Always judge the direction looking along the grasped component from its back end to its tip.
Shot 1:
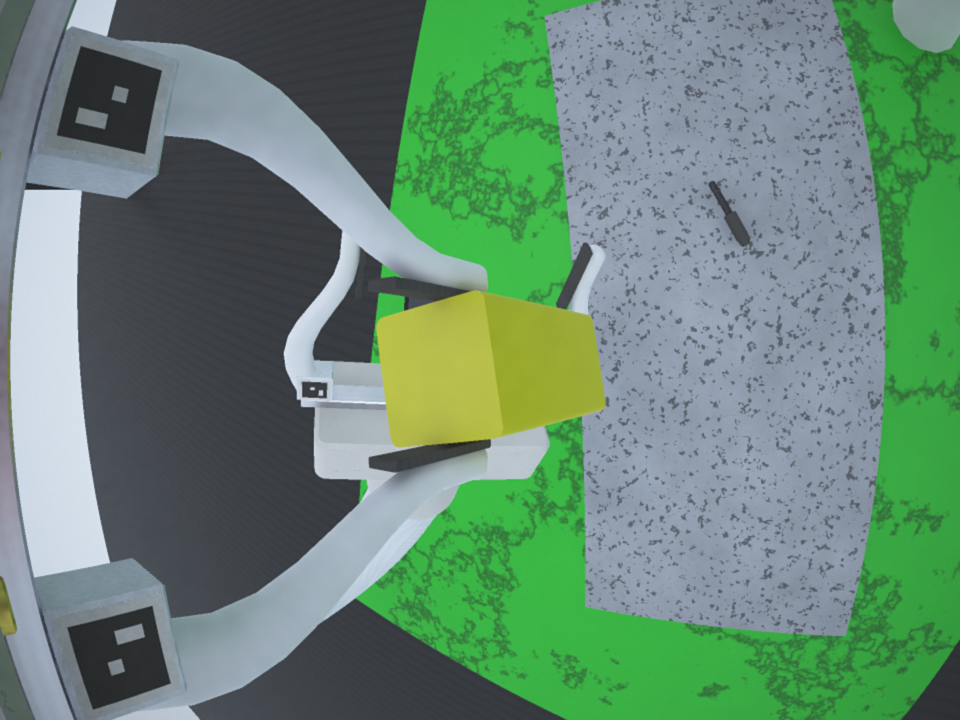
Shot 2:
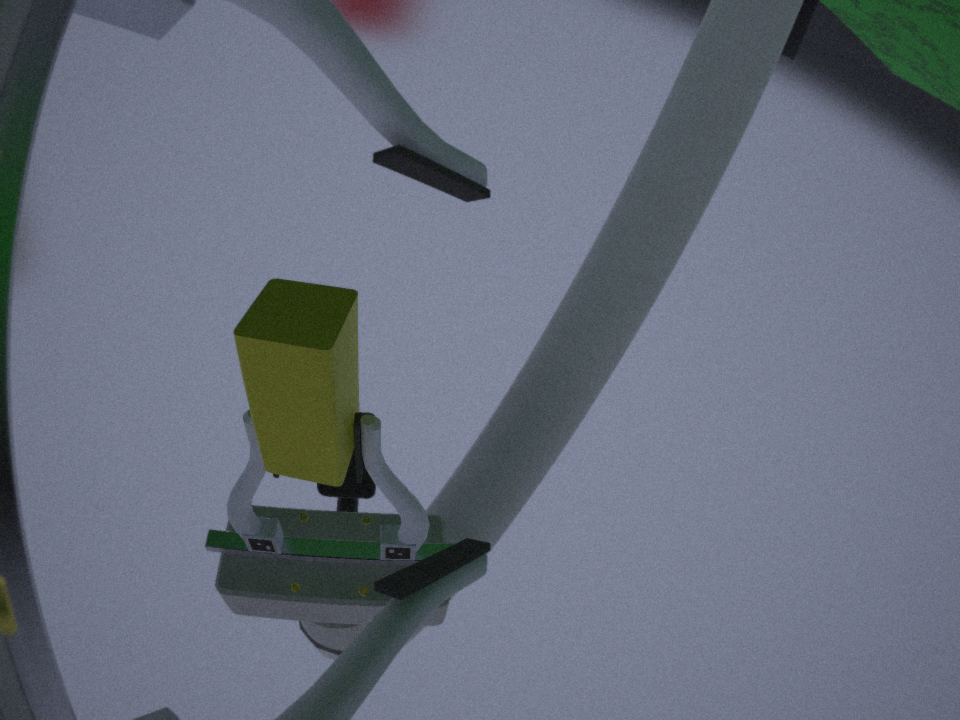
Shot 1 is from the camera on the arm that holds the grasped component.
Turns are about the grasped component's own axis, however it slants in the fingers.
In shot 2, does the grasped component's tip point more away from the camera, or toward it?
Toward

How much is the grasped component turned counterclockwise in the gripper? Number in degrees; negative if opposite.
10
